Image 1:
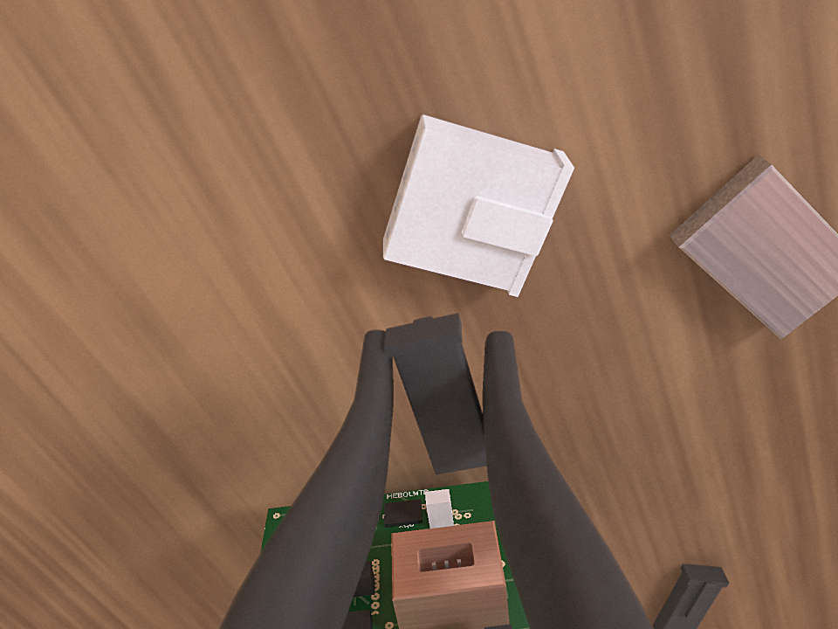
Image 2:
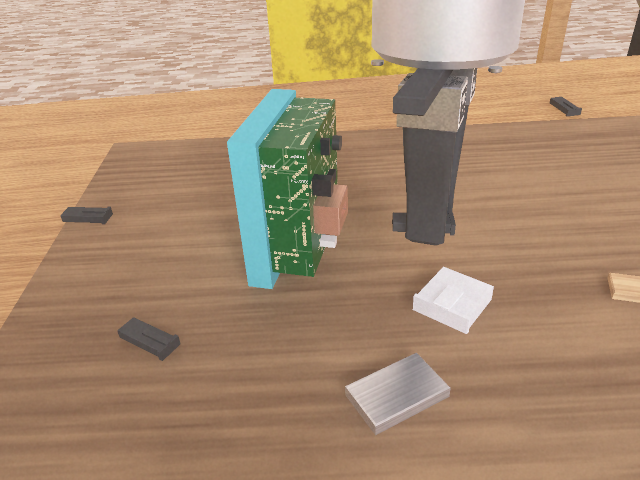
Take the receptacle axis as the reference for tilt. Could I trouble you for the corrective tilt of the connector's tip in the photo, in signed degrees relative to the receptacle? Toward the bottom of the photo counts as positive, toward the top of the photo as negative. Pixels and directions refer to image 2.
-3°
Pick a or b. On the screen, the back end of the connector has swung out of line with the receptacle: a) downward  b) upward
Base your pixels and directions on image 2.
b
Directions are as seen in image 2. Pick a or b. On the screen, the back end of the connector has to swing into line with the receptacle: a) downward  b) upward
a
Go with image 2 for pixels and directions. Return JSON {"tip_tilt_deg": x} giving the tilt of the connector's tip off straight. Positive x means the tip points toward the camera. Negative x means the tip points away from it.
{"tip_tilt_deg": 8}
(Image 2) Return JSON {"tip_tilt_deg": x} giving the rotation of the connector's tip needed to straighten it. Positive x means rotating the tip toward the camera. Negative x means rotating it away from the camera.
{"tip_tilt_deg": -8}
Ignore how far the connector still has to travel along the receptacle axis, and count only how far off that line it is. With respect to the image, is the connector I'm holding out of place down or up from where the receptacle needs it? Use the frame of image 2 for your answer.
down
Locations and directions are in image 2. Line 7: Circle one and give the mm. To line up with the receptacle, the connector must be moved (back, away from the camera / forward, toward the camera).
Back, away from the camera, 5.0 mm
